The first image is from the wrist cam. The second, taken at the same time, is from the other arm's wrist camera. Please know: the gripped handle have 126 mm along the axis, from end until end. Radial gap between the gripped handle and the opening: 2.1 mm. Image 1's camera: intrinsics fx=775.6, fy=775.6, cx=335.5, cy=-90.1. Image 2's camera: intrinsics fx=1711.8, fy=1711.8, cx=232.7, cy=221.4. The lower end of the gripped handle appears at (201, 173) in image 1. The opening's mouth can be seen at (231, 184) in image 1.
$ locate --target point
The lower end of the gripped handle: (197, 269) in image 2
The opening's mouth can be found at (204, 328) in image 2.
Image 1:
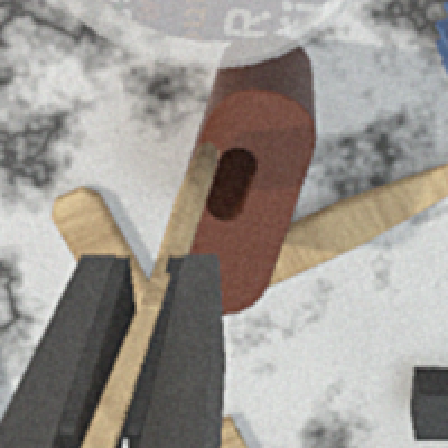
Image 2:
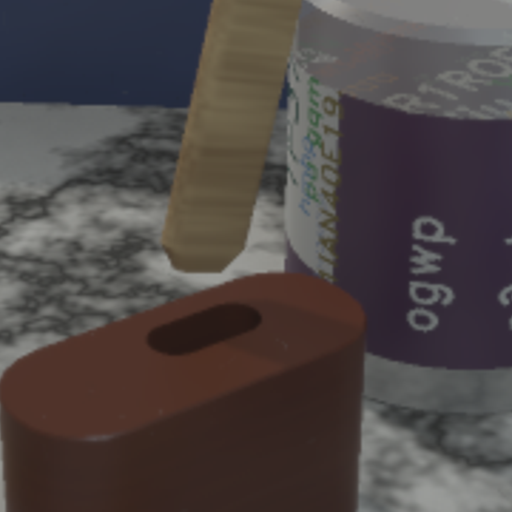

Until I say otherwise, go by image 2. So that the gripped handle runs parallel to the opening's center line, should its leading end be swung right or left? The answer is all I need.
right
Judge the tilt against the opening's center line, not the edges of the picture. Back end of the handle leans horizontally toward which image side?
Right
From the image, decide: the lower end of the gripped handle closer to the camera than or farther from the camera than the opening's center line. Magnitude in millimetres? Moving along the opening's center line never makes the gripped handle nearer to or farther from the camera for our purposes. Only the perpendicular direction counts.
farther, 8.9 mm
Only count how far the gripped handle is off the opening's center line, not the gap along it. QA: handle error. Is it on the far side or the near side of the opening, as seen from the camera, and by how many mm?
Far side, 8.9 mm
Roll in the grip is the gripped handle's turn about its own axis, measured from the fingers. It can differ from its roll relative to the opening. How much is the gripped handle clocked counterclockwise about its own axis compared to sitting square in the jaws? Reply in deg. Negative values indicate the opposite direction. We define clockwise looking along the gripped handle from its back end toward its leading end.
-17
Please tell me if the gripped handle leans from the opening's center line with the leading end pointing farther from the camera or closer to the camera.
closer
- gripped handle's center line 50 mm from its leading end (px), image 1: (175, 244)
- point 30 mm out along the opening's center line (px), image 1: (219, 267)
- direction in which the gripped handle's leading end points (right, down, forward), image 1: [-0.09, 0.10, 0.99]
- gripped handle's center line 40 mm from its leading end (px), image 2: (253, 22)
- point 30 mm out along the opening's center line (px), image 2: (203, 153)
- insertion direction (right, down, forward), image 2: [0.00, 0.88, 0.47]
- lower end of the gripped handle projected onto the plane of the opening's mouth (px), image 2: (198, 299)
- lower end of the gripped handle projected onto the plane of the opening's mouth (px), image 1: (204, 160)
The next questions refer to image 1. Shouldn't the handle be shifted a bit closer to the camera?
No
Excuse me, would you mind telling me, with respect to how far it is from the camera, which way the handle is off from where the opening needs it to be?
Too near the camera
